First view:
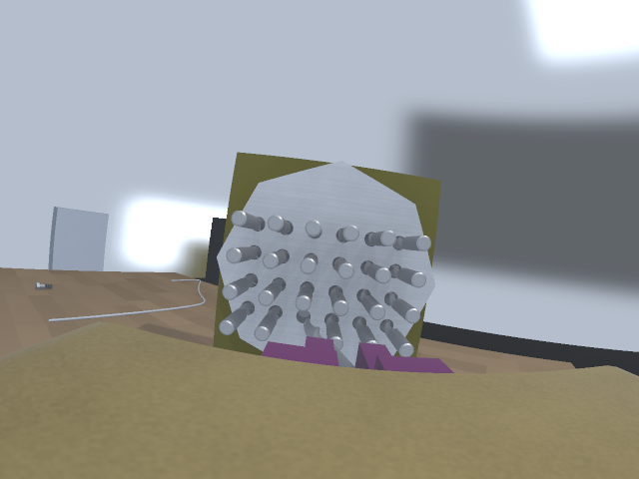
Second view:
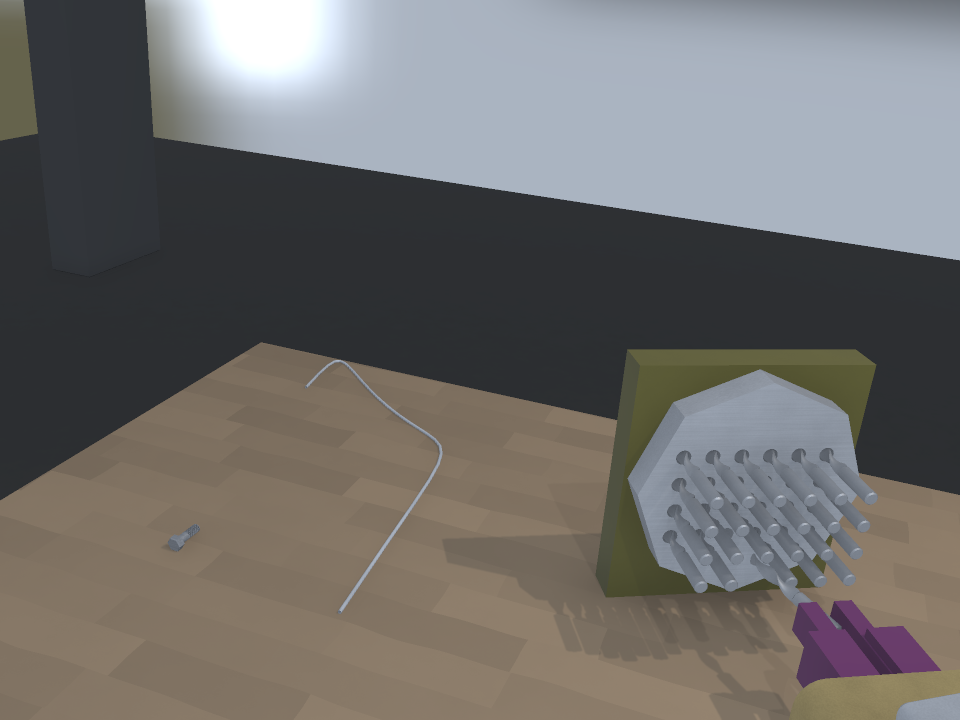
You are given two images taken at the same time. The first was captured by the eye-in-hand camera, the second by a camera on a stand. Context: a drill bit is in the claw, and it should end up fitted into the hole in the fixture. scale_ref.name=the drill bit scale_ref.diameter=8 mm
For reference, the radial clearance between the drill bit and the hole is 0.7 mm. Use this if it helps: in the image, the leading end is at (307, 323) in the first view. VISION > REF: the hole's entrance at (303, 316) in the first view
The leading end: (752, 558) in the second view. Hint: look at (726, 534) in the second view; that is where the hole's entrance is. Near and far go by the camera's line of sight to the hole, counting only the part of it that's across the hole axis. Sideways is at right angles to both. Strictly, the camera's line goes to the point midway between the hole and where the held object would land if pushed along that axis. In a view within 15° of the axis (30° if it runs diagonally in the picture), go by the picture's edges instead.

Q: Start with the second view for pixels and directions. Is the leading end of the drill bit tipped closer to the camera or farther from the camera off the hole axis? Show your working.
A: Leading end at (752, 558)
30 mm back along its center line: (787, 588)
If it were straight, that would be at (775, 589)
The difference has a component of 7.3 px farther from the camera
At about 1.32 px/mm, that's 7.3 / 1.32 = 5.5 mm
Its rear end leans asin(5.5 / 30) = 11° that way, so its leading end points closer to the camera
Answer: closer
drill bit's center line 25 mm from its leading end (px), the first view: (318, 339)
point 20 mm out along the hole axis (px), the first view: (301, 323)
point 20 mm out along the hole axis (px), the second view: (739, 553)
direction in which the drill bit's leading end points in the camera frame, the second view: [-0.42, -0.40, 0.81]
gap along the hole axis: 30.8 mm
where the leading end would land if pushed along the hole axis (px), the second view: (731, 529)
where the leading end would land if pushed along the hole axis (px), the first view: (308, 312)
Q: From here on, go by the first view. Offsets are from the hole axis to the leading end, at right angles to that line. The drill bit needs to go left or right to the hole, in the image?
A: Left
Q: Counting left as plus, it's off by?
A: -3.6 mm
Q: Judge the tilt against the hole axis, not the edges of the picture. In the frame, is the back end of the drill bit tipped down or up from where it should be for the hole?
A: down
